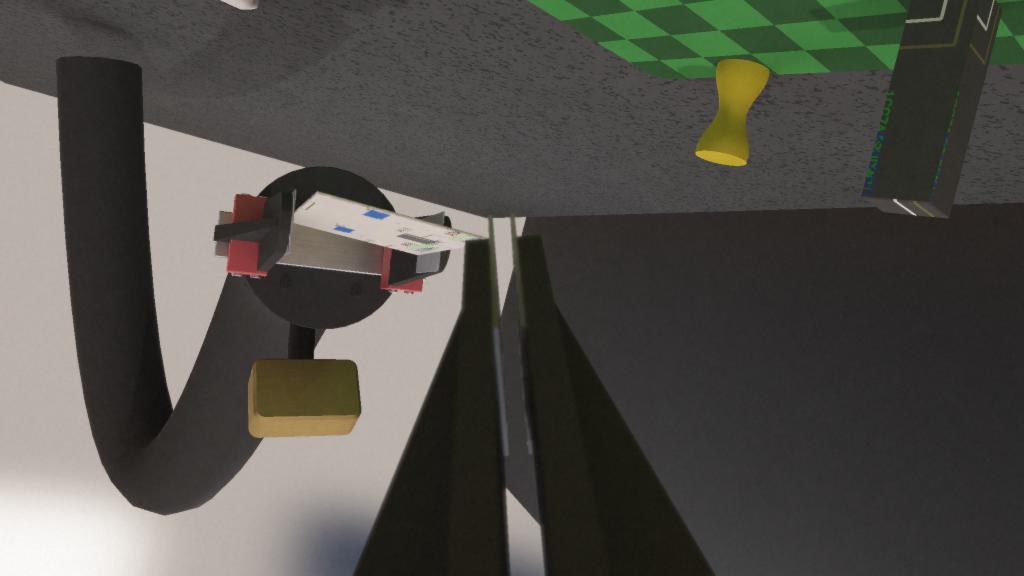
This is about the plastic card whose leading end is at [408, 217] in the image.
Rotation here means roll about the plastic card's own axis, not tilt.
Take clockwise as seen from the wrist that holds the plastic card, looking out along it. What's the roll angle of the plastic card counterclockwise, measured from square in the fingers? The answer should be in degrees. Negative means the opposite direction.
+7
